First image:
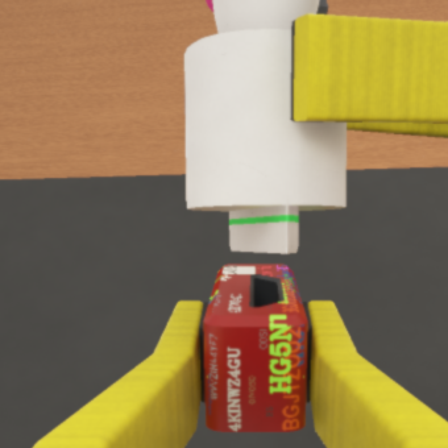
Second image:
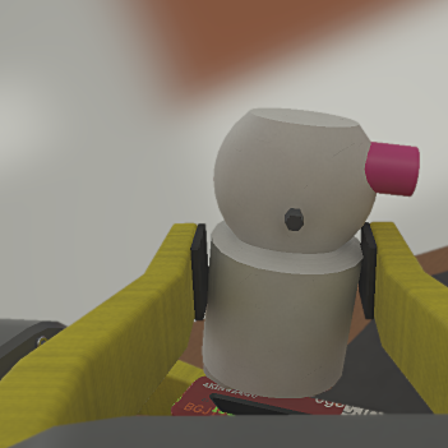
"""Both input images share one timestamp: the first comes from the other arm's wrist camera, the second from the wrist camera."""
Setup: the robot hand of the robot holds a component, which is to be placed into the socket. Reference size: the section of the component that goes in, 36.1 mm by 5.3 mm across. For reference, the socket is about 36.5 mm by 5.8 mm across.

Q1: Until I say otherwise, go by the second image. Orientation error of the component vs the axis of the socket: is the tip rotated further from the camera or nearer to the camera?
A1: further

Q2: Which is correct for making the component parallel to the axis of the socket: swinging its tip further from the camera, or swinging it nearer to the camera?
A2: nearer

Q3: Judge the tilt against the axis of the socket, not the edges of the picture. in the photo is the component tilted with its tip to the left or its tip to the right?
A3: left

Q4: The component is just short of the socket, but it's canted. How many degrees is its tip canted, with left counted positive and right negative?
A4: +7°

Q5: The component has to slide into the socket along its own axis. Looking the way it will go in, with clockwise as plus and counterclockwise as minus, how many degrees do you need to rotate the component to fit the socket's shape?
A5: +21°
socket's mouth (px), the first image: (266, 288)
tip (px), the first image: (265, 251)
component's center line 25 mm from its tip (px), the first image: (265, 139)
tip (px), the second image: (269, 387)
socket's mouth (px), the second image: (268, 413)
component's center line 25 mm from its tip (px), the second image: (279, 306)
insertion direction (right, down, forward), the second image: [0.01, 0.93, 0.38]
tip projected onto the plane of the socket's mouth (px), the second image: (269, 413)
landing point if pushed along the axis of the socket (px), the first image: (265, 288)

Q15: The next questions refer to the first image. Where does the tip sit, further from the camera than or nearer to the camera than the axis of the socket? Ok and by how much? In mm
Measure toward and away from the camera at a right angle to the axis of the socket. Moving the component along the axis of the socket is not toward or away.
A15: further, 0.2 mm

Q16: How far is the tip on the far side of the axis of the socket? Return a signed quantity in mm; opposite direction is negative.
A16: 0.2

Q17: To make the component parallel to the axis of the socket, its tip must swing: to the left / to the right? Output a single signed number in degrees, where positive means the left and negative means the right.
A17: 0
